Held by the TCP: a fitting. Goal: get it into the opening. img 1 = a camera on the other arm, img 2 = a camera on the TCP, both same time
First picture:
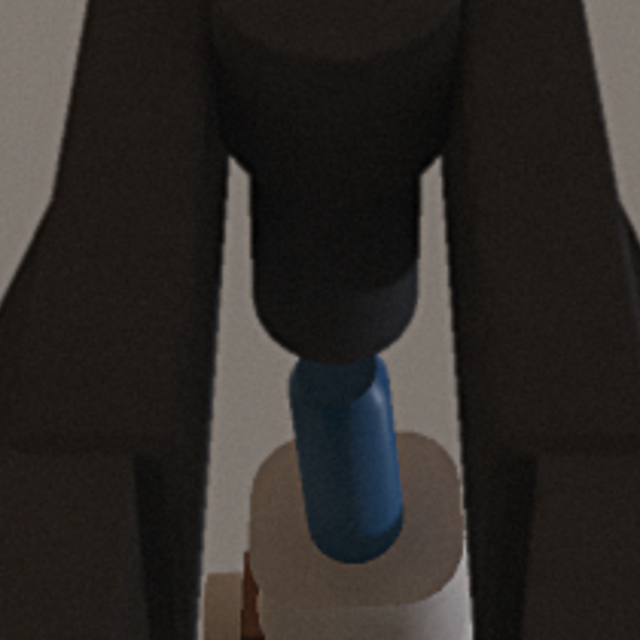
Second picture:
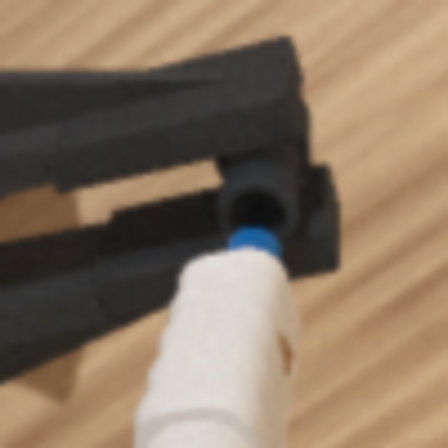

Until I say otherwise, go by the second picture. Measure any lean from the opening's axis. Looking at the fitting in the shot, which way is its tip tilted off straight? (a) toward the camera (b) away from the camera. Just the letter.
b
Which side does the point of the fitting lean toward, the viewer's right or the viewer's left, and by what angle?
The viewer's right, 4°
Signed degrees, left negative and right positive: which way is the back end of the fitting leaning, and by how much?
-4°
